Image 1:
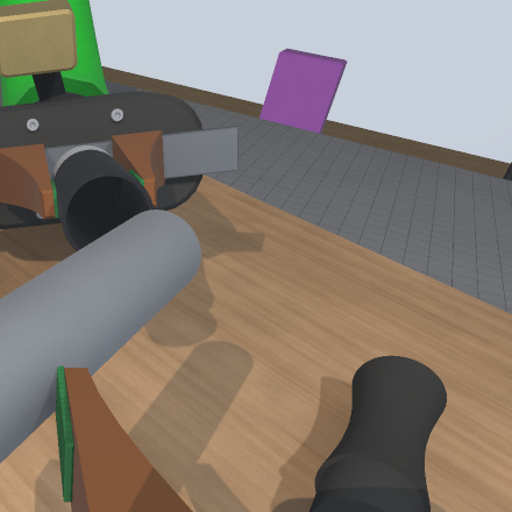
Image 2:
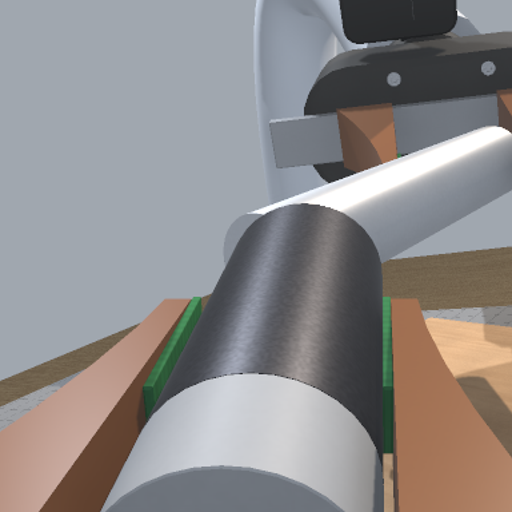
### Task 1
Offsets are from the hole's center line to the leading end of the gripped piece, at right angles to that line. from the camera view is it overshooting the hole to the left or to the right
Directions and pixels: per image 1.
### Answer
to the right
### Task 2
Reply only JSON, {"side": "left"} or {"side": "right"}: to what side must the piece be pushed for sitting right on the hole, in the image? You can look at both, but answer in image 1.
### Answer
{"side": "left"}
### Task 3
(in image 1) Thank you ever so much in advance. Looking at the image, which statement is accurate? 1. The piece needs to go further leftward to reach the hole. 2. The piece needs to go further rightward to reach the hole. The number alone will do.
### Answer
1
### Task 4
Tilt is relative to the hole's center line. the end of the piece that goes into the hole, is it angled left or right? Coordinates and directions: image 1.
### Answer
right
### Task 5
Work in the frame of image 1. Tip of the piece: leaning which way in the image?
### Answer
Right
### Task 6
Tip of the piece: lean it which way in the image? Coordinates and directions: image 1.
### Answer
Left
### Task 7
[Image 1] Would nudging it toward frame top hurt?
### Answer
No
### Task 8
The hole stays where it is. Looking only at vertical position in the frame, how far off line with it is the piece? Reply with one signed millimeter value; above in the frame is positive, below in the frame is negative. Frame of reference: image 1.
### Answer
-5 mm
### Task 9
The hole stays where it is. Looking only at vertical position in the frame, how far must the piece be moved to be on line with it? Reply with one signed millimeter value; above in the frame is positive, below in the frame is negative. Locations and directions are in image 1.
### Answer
+5 mm
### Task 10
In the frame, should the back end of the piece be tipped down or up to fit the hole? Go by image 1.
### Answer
up
